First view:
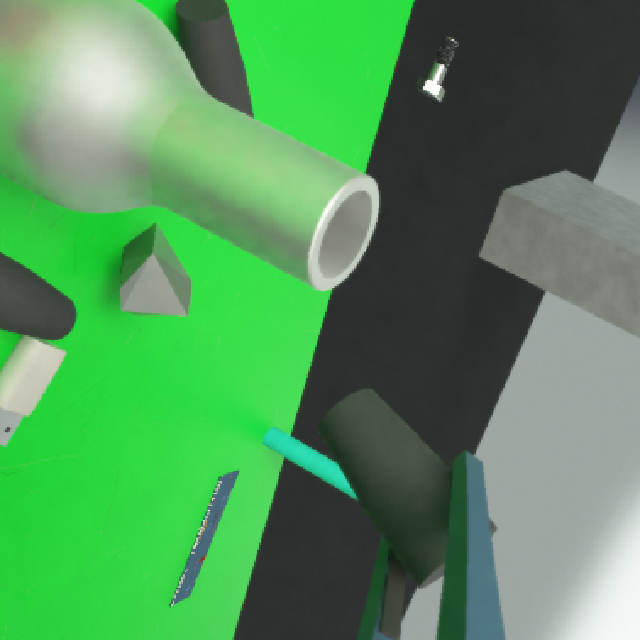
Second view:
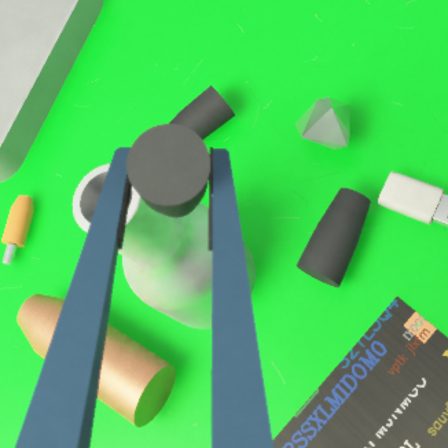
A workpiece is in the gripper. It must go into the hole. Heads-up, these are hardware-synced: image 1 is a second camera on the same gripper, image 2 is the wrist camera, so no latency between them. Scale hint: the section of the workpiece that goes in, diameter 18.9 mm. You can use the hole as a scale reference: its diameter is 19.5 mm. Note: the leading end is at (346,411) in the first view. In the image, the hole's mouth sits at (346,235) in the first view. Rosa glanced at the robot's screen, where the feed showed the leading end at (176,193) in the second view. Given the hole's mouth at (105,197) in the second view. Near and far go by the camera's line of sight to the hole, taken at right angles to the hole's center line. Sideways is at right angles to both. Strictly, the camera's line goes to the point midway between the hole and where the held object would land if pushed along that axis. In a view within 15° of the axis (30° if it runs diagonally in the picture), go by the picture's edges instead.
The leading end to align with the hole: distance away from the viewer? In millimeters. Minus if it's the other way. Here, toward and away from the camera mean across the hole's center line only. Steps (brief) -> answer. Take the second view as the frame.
The second view: leading end at (176,193), hole at (105,197)
The first view: leading end at (346,411), hole at (346,235)
Let g be the gap along the axis, d the offset away from the second view's camera, and s the offset downward in the second view
s ≈ -15.4 mm
In the second view it looks -15.3 mm out along the axis: 0.57 g + 0.82 d + 0.05 s = -15.3
In the first view it looks 15.4 mm out along the axis: 0.91 g + 0.18 d - 0.37 s = 15.4
Solving: g = 16.4 mm, d = -29.1 mm
So: 29.1
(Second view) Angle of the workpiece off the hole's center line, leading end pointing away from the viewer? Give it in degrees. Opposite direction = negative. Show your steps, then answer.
Leading end at (176,193)
30 mm back along its center line: (170,171)
If it were straight, that would be at (134,151)
The difference has a component of 36.1 px toward the viewer
At about 3.29 px/mm, that's 36.1 / 3.29 = 11.0 mm
Its back end leans asin(11.0 / 30) = 22° that way, so its leading end points away from the viewer
So: 22
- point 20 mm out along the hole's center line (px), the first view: (428,278)
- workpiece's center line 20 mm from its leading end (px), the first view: (402,484)
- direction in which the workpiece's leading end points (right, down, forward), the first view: [-0.61, -0.77, 0.21]
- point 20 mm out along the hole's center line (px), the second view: (77,175)
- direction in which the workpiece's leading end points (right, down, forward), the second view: [0.02, 0.28, 0.96]
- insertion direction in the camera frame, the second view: [0.34, 0.45, 0.83]
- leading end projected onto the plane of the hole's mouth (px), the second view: (194,211)
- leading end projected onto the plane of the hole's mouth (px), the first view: (283,375)
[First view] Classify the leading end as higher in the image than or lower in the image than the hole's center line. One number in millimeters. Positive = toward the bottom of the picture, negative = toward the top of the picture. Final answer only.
32.3
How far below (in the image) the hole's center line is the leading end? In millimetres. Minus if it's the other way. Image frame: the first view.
32.3
